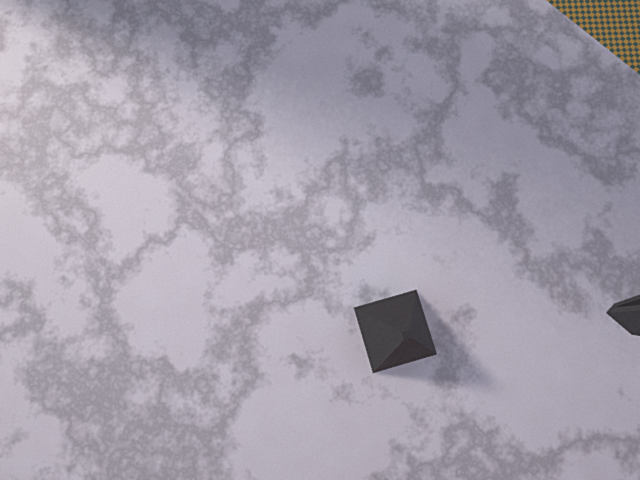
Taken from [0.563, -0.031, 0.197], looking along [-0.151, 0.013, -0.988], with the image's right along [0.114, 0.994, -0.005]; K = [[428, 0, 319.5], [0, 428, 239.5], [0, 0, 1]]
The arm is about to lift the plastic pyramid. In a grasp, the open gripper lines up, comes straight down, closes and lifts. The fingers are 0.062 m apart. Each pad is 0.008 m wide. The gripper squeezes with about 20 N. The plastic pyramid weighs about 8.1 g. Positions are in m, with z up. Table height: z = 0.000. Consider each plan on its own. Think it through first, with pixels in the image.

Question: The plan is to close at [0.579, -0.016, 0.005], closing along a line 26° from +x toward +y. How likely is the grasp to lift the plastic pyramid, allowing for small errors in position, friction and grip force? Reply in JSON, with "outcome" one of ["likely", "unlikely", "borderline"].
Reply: Open fingertips: [320, 278] and [399, 400]
Their height above the table: 0.005 m
Way in: clear.
The fingers overlap it by 0.006 m from their tips.
They meet a corner or a slope.
That's too steep for friction to hold.
Answer: {"outcome": "unlikely"}

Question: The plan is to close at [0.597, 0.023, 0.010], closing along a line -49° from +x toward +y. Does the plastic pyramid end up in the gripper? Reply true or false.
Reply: Open fingertips: [409, 428] and [503, 316]
Their height above the table: 0.010 m
Way in: clear.
Between the pads: nothing. They close 0.011 m to the side of it.
Answer: false
